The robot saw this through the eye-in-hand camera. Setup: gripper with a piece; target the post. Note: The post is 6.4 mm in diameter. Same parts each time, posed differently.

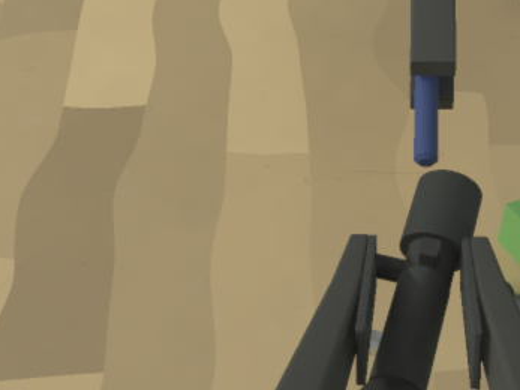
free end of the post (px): [426, 163]
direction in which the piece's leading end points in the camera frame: [0.28, -0.74, 0.61]

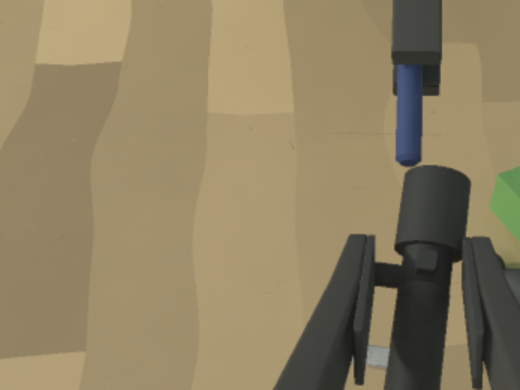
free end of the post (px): [408, 163]
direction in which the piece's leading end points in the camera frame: [0.16, -0.89, 0.43]

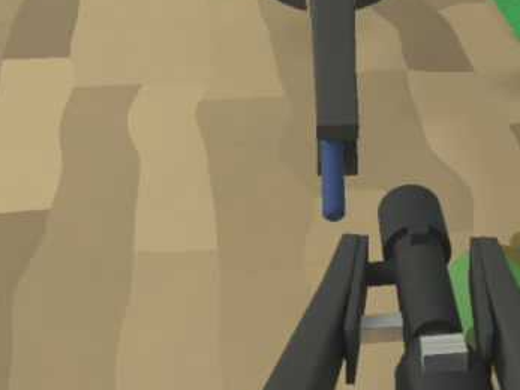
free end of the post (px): [334, 217]
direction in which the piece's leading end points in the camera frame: [-0.04, -0.44, 0.89]
